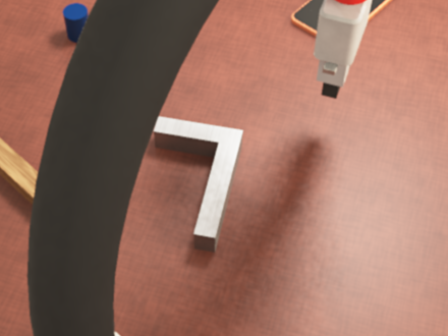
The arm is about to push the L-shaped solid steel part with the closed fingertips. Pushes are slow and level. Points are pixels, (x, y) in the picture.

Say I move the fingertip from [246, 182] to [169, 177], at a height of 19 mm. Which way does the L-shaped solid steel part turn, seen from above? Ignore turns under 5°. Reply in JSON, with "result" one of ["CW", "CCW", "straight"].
{"result": "CW"}
